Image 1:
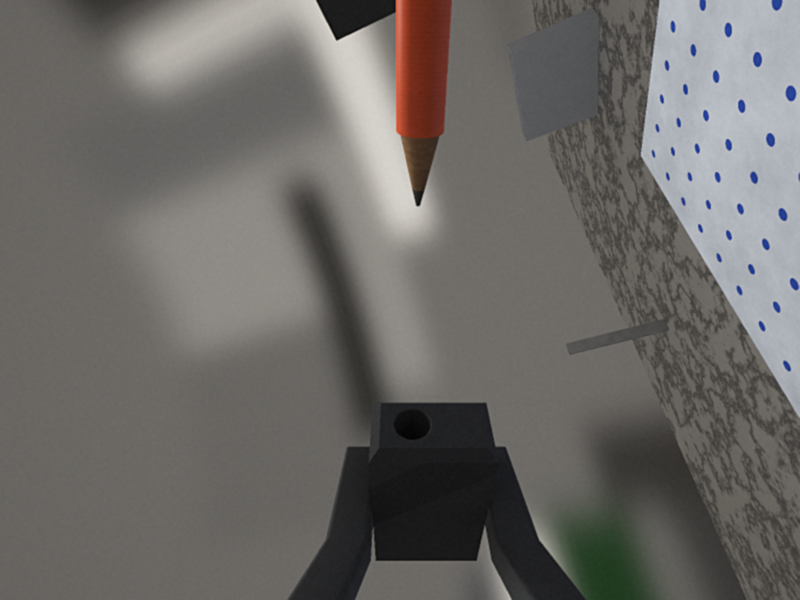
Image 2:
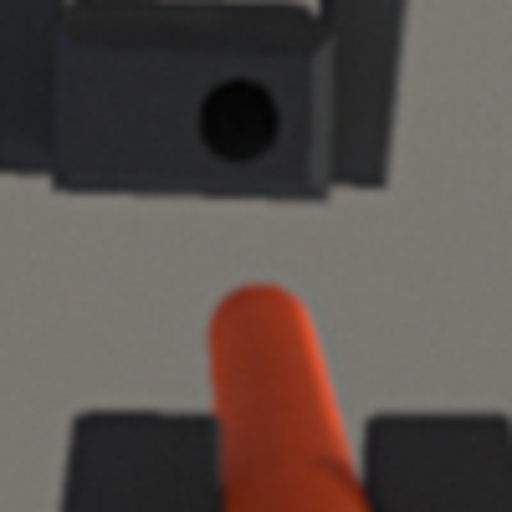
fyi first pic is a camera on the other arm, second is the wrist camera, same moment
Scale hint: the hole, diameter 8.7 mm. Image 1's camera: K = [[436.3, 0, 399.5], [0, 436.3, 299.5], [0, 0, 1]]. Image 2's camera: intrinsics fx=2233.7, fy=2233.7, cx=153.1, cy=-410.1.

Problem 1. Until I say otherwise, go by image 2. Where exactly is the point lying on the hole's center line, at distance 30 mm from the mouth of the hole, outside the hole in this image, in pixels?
(249, 162)
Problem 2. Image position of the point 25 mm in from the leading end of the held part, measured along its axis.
(267, 376)
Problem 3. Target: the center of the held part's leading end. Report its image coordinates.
(253, 301)
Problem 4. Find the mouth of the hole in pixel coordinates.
(237, 120)
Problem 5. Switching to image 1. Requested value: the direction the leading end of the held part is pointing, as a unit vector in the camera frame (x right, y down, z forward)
[0.00, 0.81, 0.59]
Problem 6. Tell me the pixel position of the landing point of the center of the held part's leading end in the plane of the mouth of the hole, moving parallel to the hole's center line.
(413, 398)
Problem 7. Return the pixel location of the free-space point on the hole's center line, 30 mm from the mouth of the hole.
(414, 324)
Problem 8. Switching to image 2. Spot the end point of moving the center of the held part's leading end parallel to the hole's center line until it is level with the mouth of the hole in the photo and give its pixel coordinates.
(232, 198)
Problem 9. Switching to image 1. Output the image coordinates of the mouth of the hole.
(412, 423)
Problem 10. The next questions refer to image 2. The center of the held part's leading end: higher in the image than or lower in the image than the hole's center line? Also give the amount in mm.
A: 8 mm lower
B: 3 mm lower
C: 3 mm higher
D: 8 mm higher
A
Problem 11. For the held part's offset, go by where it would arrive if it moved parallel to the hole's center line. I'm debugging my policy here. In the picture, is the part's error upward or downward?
Downward
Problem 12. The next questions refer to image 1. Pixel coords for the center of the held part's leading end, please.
(417, 205)
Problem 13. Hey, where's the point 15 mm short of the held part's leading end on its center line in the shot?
(420, 117)
